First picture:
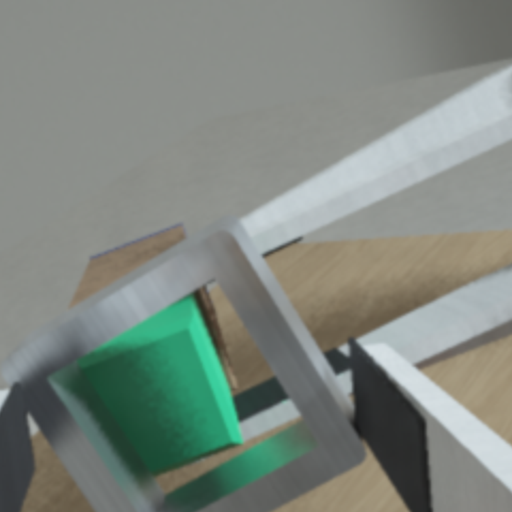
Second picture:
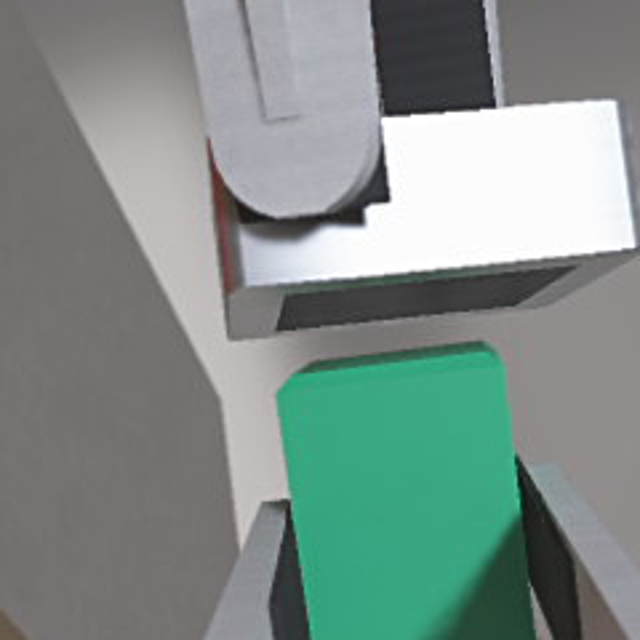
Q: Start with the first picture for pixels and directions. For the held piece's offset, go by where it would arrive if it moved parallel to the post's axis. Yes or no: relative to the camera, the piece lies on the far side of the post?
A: No

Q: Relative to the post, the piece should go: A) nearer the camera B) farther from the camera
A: B

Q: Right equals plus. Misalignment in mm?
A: 7 mm

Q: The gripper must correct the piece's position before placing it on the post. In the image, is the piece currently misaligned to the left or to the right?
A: To the right

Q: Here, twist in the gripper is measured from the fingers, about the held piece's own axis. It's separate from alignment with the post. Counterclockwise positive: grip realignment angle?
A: -26°

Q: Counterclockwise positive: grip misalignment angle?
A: +26°

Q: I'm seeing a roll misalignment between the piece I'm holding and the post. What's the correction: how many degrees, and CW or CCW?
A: 11° CW

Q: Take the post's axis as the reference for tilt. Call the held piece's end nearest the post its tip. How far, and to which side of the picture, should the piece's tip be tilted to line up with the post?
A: 8° to the left

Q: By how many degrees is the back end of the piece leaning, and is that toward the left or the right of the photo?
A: 8°, toward the left.

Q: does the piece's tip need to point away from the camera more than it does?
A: yes

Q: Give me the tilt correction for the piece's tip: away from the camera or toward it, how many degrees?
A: Away from the camera, 3°
